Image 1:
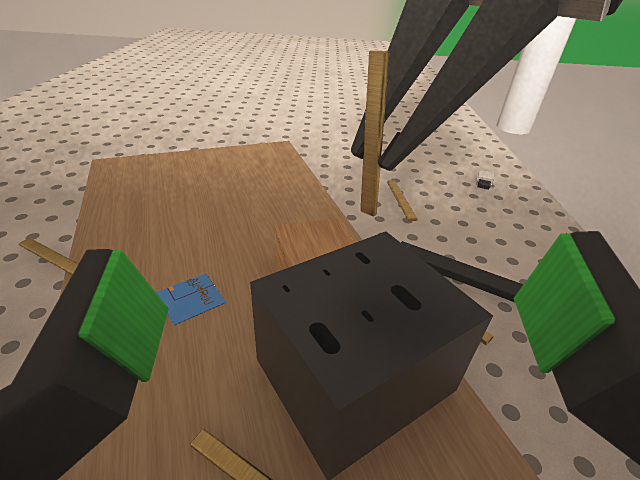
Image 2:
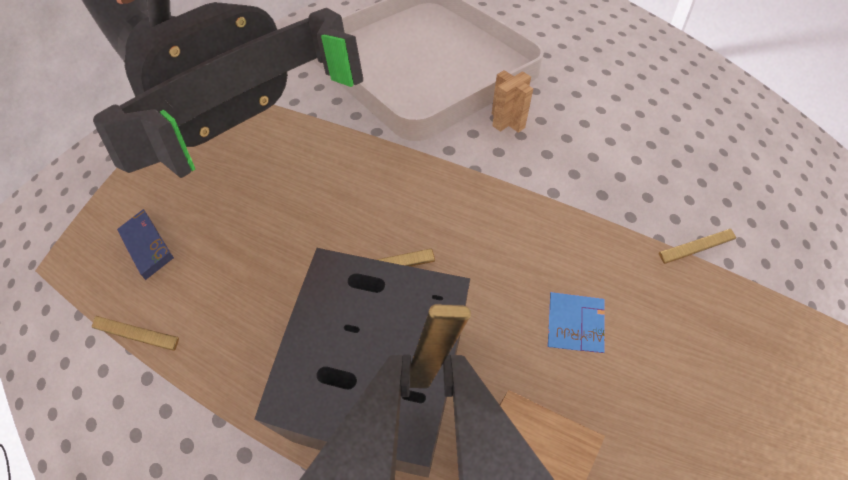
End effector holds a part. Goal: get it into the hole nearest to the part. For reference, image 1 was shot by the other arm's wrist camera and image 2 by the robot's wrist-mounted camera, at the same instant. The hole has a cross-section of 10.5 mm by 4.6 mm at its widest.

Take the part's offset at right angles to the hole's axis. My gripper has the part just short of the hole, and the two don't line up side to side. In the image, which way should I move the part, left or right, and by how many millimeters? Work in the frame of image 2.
Left, 2.0 mm
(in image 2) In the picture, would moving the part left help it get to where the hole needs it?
Yes
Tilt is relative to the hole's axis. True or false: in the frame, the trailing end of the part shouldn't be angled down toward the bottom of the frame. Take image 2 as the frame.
True
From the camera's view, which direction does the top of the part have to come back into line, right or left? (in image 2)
Left
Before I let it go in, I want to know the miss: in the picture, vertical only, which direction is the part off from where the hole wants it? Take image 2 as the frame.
Down
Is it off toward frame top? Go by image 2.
No
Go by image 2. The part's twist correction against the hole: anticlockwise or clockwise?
The twist correction is clockwise.
